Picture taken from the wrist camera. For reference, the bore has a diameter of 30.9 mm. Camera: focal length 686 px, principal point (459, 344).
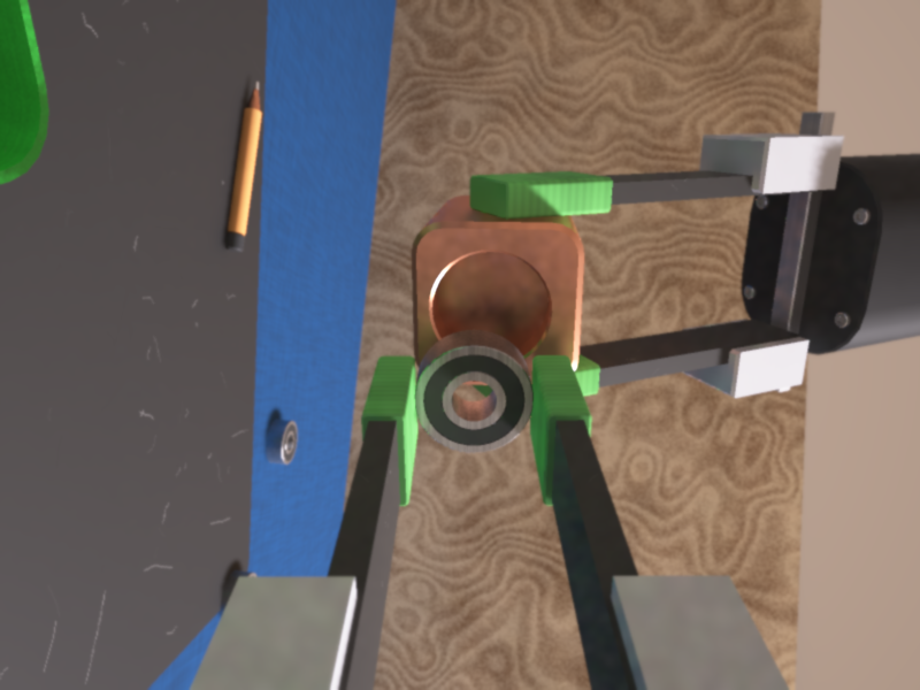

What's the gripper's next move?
Tilt the grasped bearing's tail end 6 degrees left, pivoting on its leading end. Move the grasped bearing 0.7 mm right and 19.4 mm toward the camera. Then guide it straight in.
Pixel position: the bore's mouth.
(490, 310)
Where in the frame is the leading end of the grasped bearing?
(473, 382)
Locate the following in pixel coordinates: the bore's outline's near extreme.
(501, 253)
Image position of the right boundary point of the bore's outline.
(548, 322)
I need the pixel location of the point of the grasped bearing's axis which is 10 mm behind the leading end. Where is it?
(474, 399)
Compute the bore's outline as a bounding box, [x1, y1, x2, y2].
[432, 252, 549, 365]
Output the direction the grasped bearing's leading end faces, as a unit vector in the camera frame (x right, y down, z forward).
[0.00, -0.37, 0.93]
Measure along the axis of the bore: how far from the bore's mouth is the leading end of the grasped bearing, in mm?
3.3 mm
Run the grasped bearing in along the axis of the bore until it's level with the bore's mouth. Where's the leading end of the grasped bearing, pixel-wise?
(474, 377)
